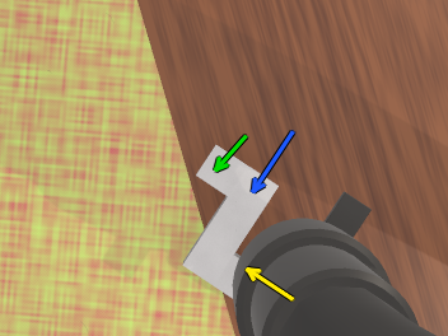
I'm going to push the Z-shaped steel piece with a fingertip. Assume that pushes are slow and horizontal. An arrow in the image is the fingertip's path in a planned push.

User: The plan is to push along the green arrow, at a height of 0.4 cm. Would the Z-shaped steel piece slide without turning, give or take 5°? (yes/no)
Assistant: no
